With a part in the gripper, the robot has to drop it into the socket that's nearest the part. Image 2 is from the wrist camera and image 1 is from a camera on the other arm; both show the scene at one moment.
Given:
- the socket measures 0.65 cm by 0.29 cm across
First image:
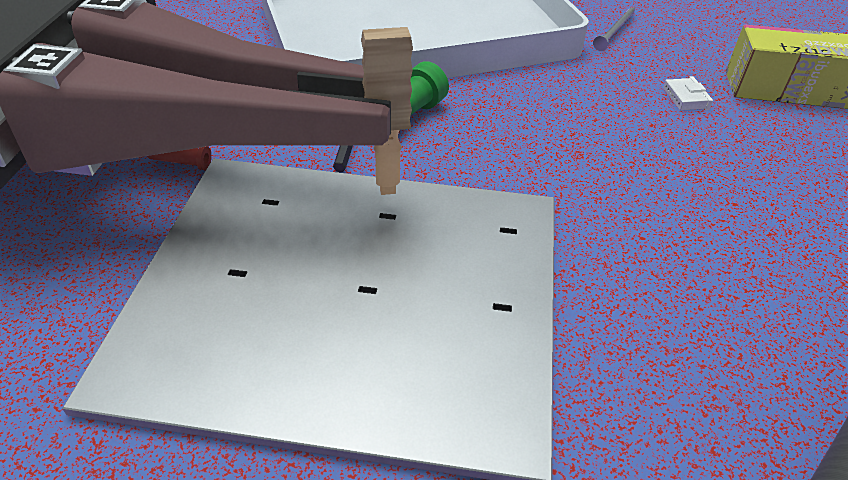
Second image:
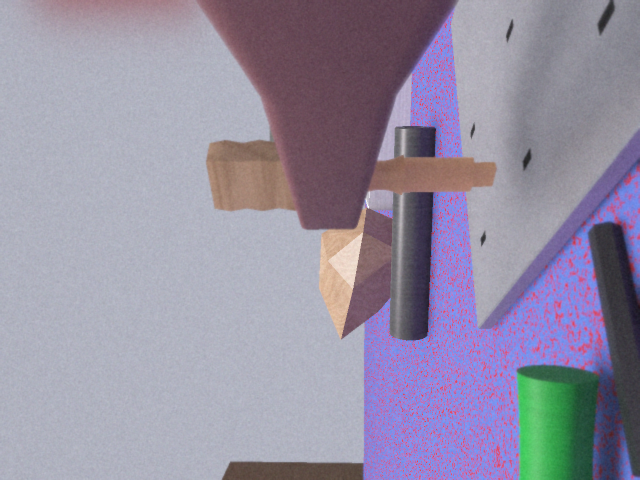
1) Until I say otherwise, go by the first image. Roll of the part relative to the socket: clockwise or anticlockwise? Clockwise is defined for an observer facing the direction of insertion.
Anticlockwise

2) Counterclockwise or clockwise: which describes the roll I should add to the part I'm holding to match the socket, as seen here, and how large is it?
Clockwise, 19°.

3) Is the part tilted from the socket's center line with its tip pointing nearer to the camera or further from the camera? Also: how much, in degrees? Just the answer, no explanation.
1° nearer

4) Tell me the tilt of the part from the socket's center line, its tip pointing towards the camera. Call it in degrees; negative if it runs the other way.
+1

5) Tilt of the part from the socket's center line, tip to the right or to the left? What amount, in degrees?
0°

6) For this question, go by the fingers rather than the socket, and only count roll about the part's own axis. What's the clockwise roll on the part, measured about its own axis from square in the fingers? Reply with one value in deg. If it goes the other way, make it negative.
-19

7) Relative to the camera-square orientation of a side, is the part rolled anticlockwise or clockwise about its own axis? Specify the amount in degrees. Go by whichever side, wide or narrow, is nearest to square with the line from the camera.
8° anticlockwise

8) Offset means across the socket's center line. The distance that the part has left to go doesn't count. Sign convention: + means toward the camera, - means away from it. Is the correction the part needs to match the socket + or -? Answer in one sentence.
The correction is +.

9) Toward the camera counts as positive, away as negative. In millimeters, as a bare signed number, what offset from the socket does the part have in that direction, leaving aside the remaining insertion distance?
-4.3
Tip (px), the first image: [388, 192]
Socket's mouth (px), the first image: [387, 216]
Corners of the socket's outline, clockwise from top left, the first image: [380, 212], [396, 214], [395, 219], [378, 217]
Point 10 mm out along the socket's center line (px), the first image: [387, 196]
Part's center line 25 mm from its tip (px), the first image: [387, 138]
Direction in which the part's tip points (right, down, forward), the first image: [-0.03, 0.72, 0.69]
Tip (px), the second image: [493, 174]
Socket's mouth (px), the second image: [527, 159]
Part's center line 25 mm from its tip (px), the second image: [384, 175]
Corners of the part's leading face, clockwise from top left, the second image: [495, 162], [497, 168], [492, 186], [490, 180]
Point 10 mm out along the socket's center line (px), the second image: [483, 159]
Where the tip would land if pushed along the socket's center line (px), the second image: [529, 174]
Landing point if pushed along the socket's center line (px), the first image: [388, 208]

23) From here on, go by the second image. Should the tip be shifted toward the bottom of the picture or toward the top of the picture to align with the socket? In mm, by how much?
3.4 mm up
